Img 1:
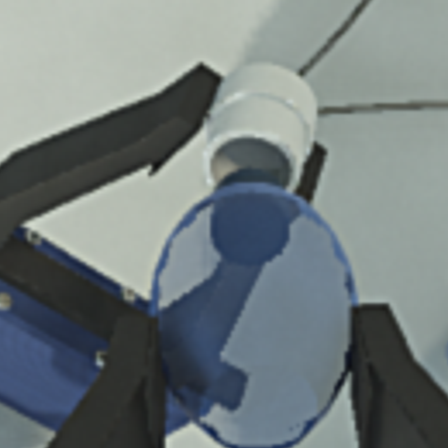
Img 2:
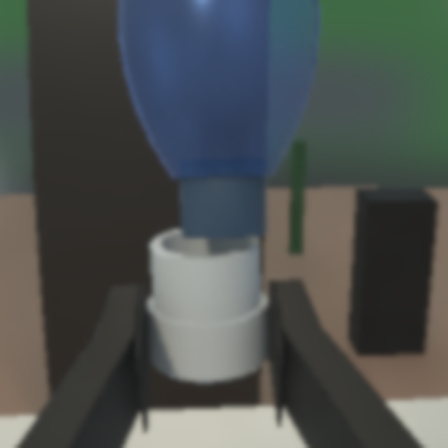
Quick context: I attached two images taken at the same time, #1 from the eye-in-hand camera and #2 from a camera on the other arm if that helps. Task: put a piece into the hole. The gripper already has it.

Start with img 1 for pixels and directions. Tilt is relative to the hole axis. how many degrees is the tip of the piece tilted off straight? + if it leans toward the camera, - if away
-13°
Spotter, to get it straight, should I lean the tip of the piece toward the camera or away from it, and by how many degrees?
Toward the camera, 13°
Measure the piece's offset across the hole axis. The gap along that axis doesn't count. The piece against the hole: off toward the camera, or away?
away
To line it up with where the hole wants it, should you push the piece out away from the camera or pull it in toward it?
Pull in
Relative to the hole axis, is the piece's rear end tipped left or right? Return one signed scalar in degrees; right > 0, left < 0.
6
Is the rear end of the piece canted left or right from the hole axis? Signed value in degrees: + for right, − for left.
6
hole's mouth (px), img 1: (250, 170)
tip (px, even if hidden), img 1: (248, 200)
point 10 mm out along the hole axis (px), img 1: (244, 199)
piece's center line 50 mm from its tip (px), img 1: (255, 333)
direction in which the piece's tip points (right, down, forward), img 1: [-0.10, -0.60, 0.80]
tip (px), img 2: (224, 236)
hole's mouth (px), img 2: (205, 241)
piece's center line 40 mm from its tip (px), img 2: (219, 22)
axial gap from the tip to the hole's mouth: 2.3 mm
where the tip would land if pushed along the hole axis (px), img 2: (225, 248)
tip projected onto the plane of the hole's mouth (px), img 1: (250, 193)
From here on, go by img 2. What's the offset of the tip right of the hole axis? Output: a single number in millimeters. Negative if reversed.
3.7
